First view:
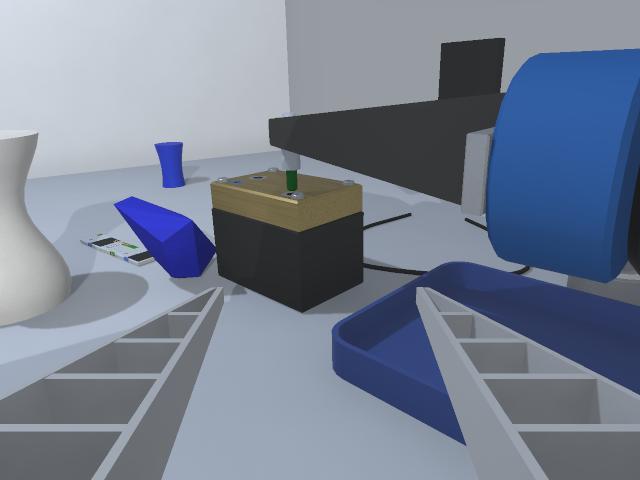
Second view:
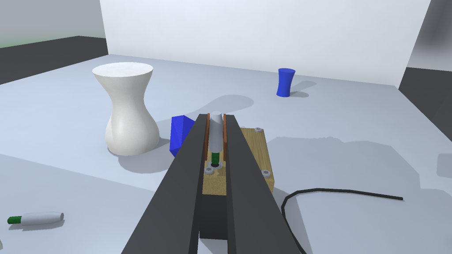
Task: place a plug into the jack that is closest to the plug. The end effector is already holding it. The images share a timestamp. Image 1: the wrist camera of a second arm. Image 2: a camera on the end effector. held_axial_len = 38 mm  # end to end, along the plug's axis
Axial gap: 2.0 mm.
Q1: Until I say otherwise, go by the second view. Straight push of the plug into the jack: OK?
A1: Yes. It's lined up and straight, so push it straight in.
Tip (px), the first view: (292, 190)
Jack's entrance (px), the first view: (292, 194)
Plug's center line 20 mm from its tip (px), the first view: (290, 150)
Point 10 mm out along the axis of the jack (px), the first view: (291, 174)
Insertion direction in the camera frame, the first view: [0.02, 0.94, 0.33]
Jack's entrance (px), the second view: (214, 164)
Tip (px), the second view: (215, 162)
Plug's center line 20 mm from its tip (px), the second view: (215, 137)
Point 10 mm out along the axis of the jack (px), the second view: (215, 152)
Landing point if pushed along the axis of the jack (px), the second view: (215, 164)
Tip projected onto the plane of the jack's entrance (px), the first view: (292, 194)
